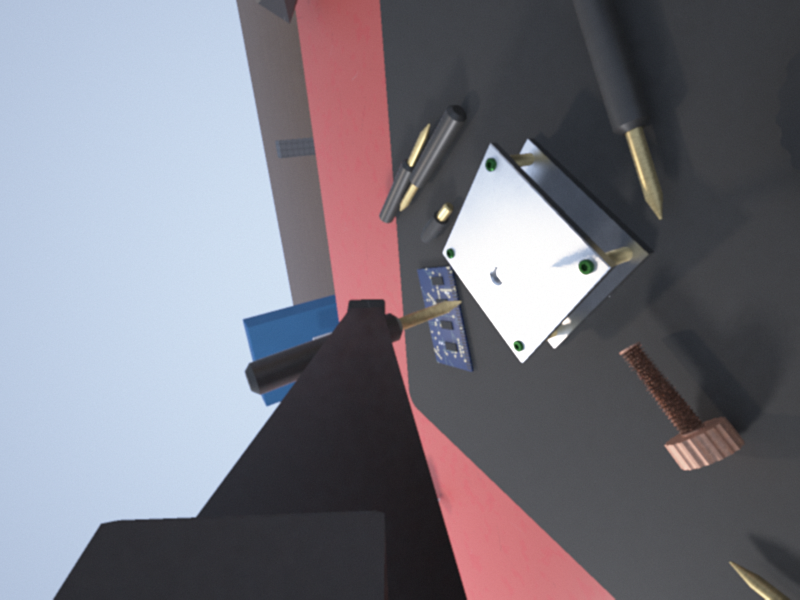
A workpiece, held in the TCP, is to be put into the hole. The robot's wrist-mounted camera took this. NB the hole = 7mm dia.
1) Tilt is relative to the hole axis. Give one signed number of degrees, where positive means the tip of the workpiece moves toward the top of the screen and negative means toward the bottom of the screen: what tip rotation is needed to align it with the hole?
-2.2

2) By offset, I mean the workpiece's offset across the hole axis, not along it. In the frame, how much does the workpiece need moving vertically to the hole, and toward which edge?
5.5 mm, toward the top edge

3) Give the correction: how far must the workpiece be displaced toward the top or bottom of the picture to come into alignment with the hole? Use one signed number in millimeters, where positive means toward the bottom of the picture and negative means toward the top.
-5.5 mm

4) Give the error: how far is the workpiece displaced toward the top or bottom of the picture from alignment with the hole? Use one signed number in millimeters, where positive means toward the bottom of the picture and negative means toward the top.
+5.5 mm

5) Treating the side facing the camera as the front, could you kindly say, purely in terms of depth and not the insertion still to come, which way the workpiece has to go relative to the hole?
Toward the back
